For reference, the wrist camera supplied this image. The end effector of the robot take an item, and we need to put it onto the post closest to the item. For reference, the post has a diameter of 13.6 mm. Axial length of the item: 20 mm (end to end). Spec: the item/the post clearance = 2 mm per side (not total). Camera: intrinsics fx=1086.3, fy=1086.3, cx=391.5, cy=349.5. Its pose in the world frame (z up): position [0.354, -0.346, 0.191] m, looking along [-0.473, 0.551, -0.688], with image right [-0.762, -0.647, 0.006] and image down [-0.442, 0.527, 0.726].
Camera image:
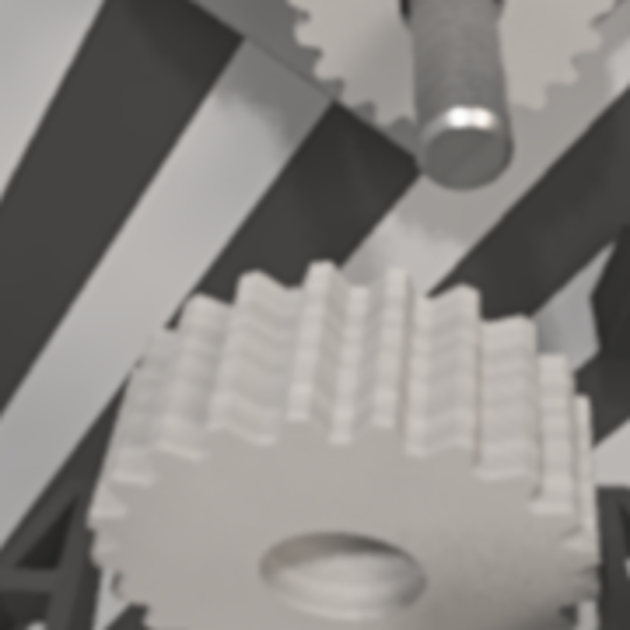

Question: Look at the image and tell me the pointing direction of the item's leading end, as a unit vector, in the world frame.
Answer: [-0.04, -0.07, -1.00]
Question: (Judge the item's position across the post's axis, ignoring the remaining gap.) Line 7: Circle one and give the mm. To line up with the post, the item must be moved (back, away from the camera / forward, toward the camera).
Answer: Forward, toward the camera, 8.1 mm
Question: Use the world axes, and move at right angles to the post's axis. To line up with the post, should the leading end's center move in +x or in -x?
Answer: -x
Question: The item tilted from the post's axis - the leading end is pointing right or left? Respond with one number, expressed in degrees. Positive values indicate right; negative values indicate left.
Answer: 4
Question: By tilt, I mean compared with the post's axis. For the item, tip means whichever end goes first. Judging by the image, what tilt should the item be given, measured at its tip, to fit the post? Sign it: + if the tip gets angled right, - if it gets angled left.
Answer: -4°
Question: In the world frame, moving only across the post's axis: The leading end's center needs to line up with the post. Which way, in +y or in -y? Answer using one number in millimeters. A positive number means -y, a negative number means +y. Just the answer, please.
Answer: 15.7
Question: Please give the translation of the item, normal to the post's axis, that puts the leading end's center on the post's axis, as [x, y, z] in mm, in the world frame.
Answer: [-5.1, -15.7, 0.0]
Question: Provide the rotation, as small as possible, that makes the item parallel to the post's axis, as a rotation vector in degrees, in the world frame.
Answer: [4, -2, 0]
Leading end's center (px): (358, 429)
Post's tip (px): (465, 157)
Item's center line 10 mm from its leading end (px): (351, 500)
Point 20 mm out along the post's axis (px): (473, 254)
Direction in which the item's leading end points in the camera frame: [0.07, -0.74, 0.67]
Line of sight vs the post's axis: 37 deg
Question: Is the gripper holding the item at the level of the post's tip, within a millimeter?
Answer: No
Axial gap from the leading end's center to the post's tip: 40.7 mm
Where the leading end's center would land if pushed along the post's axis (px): (363, 207)
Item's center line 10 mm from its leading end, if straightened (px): (357, 499)
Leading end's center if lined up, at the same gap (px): (484, 378)
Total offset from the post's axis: 16.6 mm
